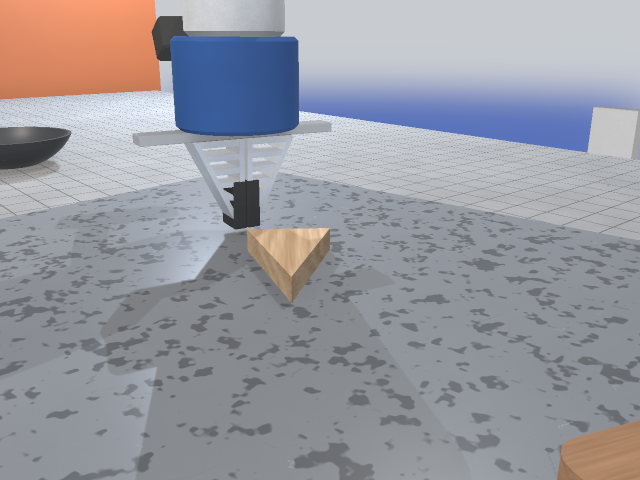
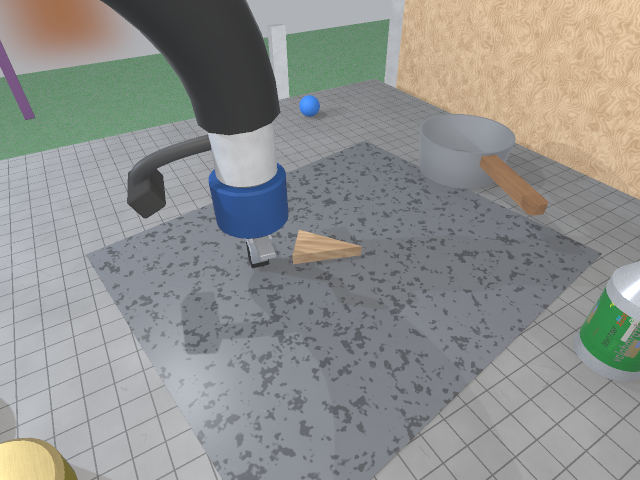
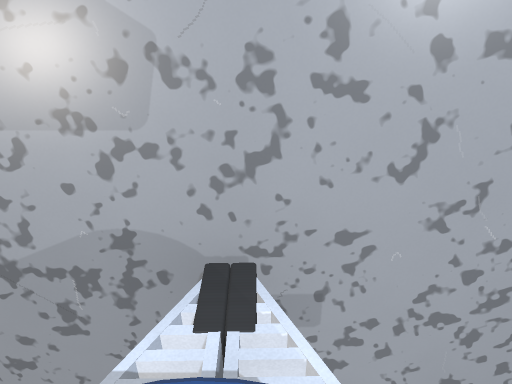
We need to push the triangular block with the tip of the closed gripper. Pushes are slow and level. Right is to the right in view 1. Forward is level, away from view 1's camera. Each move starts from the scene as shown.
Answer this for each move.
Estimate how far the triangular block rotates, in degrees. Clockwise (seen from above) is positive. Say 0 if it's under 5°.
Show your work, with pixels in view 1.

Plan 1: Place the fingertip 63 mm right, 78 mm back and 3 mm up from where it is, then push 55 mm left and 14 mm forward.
Center of mass: (289, 254)
Path: (343, 262) to (241, 253)
Looking along the push, its line passes 9 mm left of the center of mass.
Pushing on the left turns it clockwise.
Answer: 53

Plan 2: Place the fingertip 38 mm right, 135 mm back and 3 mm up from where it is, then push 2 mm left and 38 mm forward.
Center of mass: (289, 254)
Path: (292, 304) to (290, 274)
The line of the push goes through the center of mass.
That leaves almost no lever to turn it.
Answer: 0
